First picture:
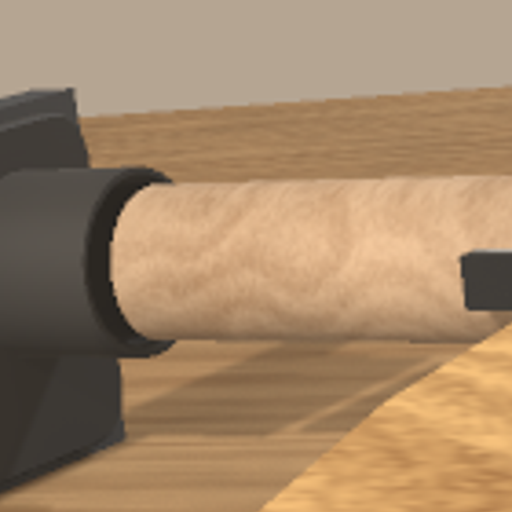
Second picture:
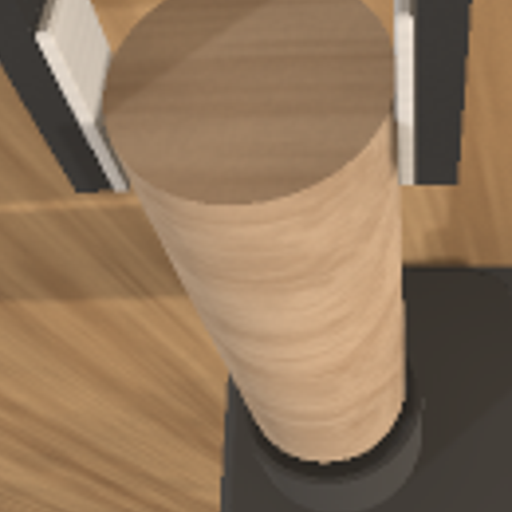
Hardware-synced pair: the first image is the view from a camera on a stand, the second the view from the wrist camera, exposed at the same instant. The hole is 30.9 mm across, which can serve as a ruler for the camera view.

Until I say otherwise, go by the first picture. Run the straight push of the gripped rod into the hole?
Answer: Yes. It's lined up and straight, so push it straight in.
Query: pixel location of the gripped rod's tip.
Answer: (159, 262)
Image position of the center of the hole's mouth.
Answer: (143, 262)
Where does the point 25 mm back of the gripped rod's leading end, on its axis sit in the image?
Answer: (268, 261)
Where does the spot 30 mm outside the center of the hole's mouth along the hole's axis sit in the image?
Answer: (273, 261)
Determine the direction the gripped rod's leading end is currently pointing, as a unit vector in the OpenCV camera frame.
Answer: [-0.83, -0.03, 0.56]
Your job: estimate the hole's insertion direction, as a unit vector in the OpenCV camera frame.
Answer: [-0.83, -0.03, 0.56]
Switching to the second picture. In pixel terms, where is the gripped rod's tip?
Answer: (326, 386)
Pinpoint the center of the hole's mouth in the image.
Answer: (328, 392)
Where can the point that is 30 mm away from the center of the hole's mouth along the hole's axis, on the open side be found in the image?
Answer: (312, 333)
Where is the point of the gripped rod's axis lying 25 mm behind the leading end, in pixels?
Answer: (312, 335)
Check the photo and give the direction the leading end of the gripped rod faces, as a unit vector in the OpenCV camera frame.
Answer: [0.01, 0.39, 0.92]
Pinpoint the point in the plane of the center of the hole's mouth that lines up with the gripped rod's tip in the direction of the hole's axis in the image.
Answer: (327, 392)
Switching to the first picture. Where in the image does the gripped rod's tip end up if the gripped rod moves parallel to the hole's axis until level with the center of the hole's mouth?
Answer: (143, 262)
